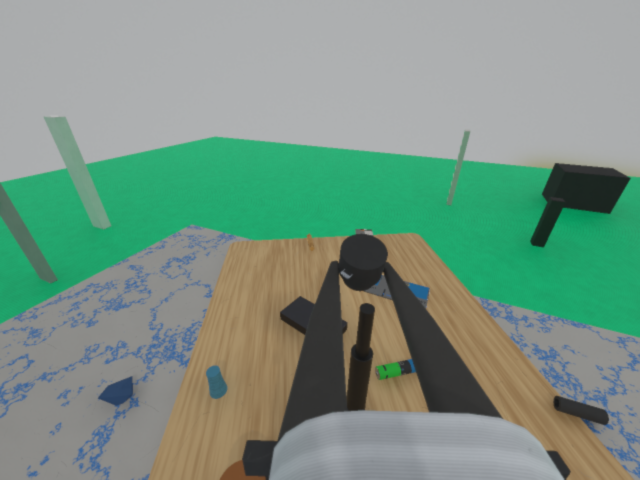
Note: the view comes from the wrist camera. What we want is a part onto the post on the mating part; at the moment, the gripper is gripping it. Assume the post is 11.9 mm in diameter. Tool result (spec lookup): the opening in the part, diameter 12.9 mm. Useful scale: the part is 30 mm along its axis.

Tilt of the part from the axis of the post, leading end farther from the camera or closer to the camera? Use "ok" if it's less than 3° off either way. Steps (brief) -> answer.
If it were straight, the part would be seen about 53° from end-on
It's seen about 36° from end-on
Its rear end leans 53 - 36 = 17° closer to the camera, so its leading end points farther from the camera
Final answer: Farther
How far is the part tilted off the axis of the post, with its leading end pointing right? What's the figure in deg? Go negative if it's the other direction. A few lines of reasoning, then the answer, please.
Leading end at [358, 277]
30 mm back along its center line: [364, 250]
If it were straight, that would be at [361, 241]
The difference has a component of 3.5 px right
At about 1.54 px/mm, that's 3.5 / 1.54 = 2.3 mm
Its rear end leans asin(2.3 / 30) = 4° that way, so its leading end points left
Final answer: -4
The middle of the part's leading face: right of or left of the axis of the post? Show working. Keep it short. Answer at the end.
Leading end at [358, 277], post at [367, 308]
Gap along the axis ≈ 29.5 mm
Pushed straight on, it lands at [355, 307]
Its miss has a component of 11.9 px left
Scale that way ≈ 1.31 px/mm
Offset = 11.9 / 1.31 = 9.1 mm
Final answer: Left
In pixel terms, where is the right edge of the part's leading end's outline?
[374, 280]
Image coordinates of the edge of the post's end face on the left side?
[359, 307]
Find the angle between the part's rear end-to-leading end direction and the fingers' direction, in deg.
67°
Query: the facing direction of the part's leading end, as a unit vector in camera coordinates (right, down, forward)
[-0.02, 0.68, 0.73]
